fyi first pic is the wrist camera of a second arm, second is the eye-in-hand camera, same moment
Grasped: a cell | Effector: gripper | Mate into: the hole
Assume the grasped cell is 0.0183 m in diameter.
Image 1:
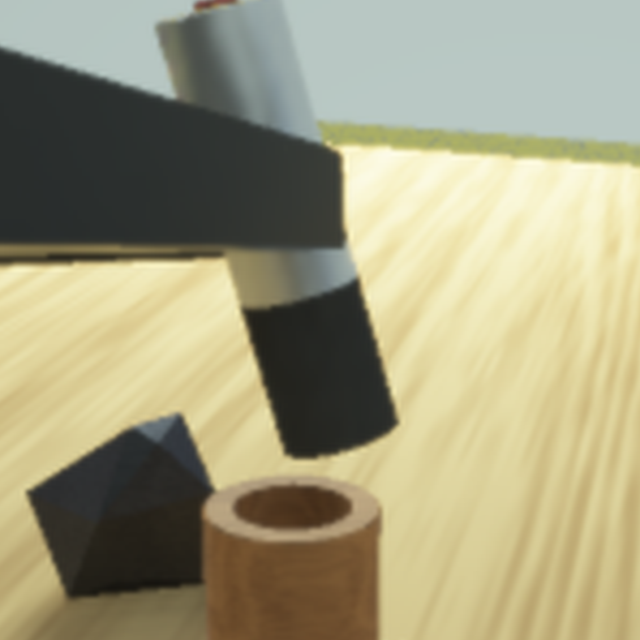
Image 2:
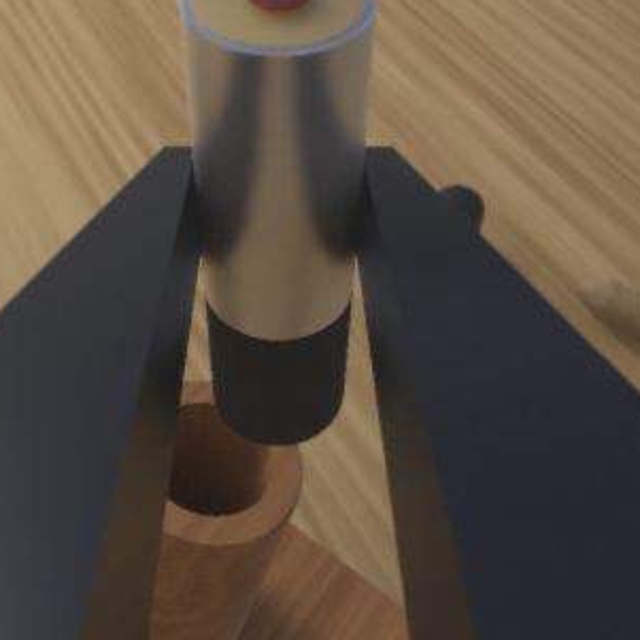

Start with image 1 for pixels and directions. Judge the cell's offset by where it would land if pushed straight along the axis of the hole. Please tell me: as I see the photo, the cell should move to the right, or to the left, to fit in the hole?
To the left
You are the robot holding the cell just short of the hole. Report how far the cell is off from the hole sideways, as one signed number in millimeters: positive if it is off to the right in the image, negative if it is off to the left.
+7.6 mm
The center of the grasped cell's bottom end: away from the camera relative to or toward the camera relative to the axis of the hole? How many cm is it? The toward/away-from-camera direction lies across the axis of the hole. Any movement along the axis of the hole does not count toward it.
toward, 0.22 cm
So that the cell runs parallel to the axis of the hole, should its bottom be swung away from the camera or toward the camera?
away
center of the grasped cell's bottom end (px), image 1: (342, 438)
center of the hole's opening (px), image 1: (292, 506)
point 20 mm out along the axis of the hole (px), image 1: (291, 385)
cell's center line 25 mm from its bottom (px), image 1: (296, 281)
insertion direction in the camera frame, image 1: [-0.05, 0.93, 0.37]
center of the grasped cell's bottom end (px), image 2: (278, 387)
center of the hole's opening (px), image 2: (209, 456)
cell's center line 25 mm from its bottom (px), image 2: (278, 272)
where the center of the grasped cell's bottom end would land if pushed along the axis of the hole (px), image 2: (257, 441)
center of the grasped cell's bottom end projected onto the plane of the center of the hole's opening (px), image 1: (341, 511)
